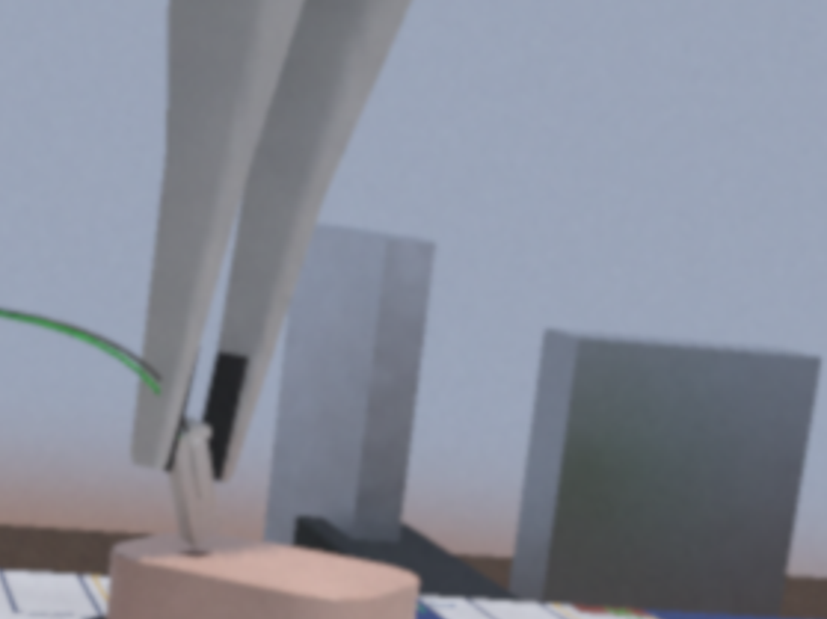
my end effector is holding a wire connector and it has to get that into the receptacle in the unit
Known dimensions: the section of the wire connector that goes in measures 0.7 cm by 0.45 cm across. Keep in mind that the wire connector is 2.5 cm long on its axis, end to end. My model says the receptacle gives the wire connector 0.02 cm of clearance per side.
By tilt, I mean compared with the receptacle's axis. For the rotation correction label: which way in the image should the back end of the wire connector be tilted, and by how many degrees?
Right, 12°
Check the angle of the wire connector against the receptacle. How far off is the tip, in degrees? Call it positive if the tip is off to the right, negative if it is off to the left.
+12°
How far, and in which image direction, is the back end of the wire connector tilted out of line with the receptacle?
12° to the left
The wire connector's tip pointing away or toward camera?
away
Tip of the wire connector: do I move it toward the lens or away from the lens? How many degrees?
Toward the lens, 34°
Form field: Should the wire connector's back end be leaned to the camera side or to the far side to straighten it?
The back end should be leaned 34° to the far side.
